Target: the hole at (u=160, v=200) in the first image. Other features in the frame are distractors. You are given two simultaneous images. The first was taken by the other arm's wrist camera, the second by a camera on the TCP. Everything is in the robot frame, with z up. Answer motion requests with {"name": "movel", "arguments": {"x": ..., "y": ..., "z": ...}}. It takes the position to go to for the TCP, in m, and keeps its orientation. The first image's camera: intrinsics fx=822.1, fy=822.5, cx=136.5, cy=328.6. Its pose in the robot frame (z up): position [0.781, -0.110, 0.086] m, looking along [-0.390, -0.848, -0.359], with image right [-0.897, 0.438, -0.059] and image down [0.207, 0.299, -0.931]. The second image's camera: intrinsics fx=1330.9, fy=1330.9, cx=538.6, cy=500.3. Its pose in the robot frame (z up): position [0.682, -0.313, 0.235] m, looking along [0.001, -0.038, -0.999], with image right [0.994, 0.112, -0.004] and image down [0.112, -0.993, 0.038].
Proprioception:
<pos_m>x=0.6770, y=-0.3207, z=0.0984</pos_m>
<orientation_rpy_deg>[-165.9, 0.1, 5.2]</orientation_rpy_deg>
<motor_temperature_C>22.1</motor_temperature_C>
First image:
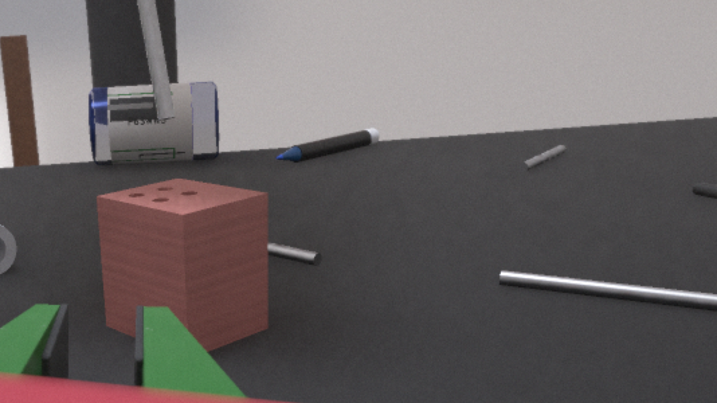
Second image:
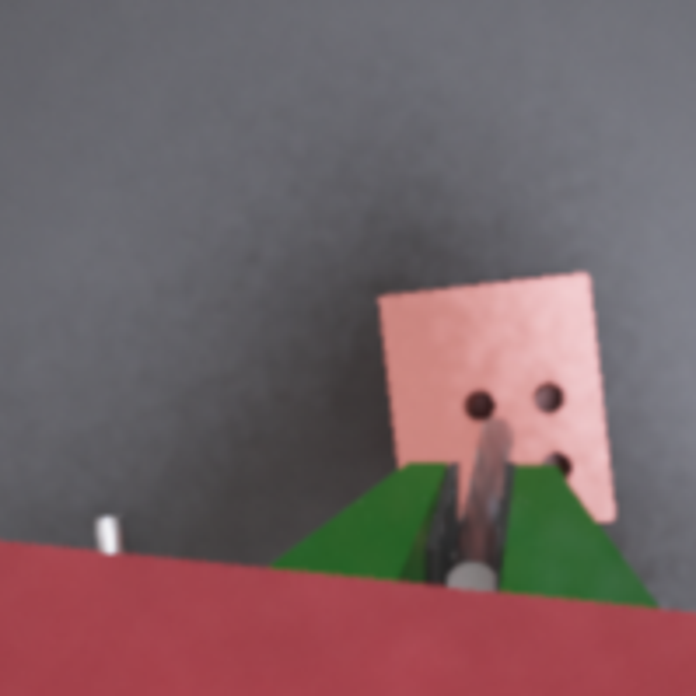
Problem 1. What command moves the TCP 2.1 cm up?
{"name": "movel", "arguments": {"x": 0.6770, "y": -0.3207, "z": 0.1194}}
